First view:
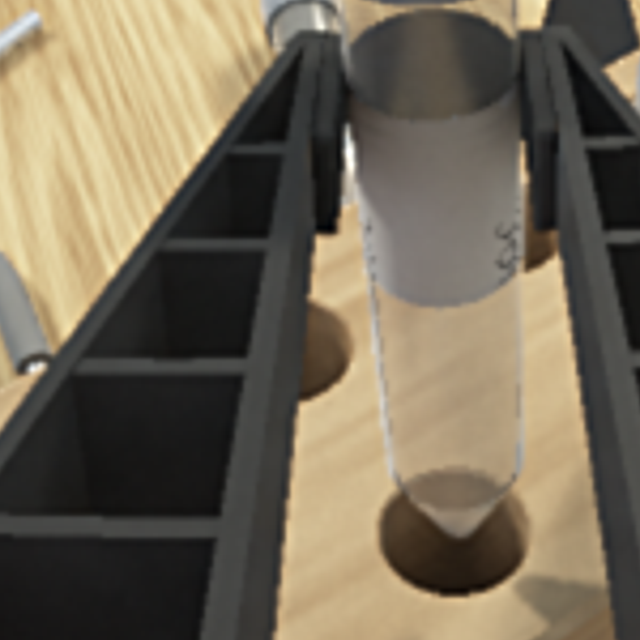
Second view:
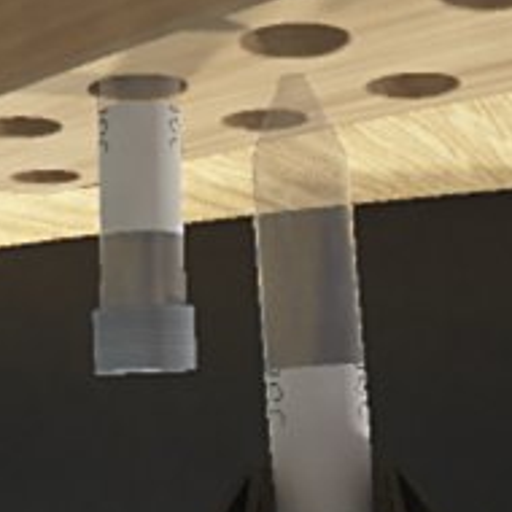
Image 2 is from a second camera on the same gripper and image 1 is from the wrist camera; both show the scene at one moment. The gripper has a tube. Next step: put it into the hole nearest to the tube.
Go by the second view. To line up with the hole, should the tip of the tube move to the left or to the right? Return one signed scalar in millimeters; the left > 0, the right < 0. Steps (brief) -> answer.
Tip at (292, 75), hole at (294, 42)
Gap along the axis ≈ 6.5 mm
Pushed straight in, it lands at (291, 35)
Its miss has a component of 3.1 px to the left
Scale that way ≈ 6.49 px/mm
Offset = 3.1 / 6.49 = 0.5 mm
So: -0.5

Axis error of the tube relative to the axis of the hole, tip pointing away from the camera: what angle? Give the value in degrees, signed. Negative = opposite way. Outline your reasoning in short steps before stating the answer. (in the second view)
If it were straight, the tube would be seen about 73° from end-on
It's seen about 73° from end-on
Its back end leans 73 - 73 = 0°
So: 0

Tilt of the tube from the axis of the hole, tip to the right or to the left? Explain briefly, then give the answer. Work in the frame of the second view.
Tip at (292, 75)
50 mm back along its center line: (317, 406)
If it were straight, that would be at (306, 407)
The difference has a component of 10.7 px to the right
At about 6.83 px/mm, that's 10.7 / 6.83 = 1.6 mm
Its back end leans asin(1.6 / 50) = 2° that way, so its tip points to the left
So: Left

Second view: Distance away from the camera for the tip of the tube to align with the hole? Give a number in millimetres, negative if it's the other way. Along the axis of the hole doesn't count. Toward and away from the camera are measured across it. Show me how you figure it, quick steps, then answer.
The second view: tip at (292, 75), hole at (294, 42)
The first view: tip at (459, 523), hole at (455, 531)
Let g be the gap along the axis, d the offset away from the second view's camera, and s the offset to the right in the second view
s ≈ -0.5 mm
In the second view it looks 5.1 mm out along the axis: 0.95 g + 0.32 d = 5.1
In the first view it looks 0.9 mm out along the axis: 0.56 g + 0.83 d = 0.9
Solving: g = 6.5 mm, d = -3.3 mm
So: 3.3
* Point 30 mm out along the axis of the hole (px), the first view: (453, 365)
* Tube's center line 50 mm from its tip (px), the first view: (439, 203)
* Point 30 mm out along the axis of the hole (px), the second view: (302, 230)
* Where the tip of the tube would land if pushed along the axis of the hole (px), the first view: (459, 555)
